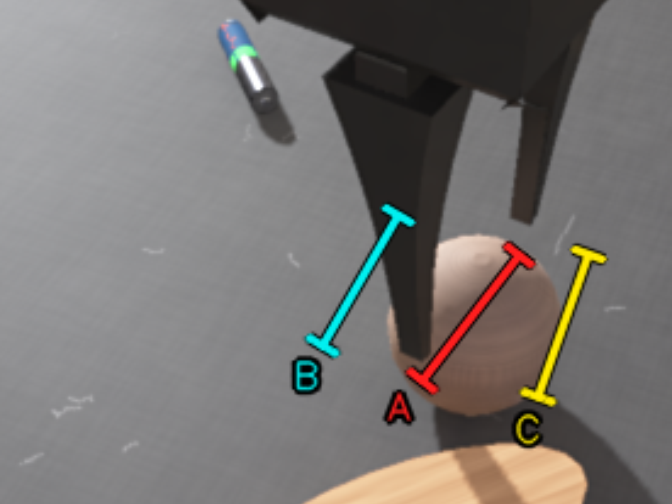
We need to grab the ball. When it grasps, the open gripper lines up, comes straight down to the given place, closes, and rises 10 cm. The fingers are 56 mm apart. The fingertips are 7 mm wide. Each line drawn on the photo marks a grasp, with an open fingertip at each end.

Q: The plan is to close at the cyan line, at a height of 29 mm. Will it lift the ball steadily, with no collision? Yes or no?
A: No
